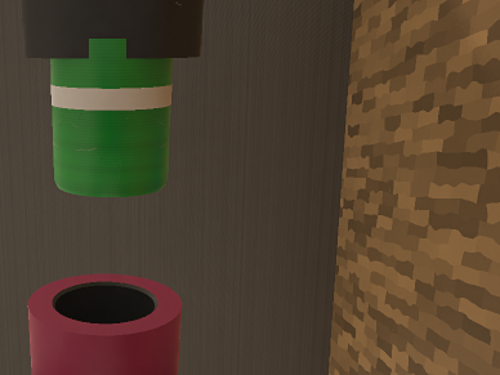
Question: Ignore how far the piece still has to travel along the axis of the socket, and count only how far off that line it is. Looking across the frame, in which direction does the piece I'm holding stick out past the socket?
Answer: To the right.

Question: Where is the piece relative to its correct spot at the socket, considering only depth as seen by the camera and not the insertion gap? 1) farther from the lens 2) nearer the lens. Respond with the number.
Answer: 2

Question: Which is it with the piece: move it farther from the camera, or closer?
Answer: Move it farther from the camera, 6.7 mm.

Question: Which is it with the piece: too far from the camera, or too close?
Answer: Too close to the camera, 6.7 mm.
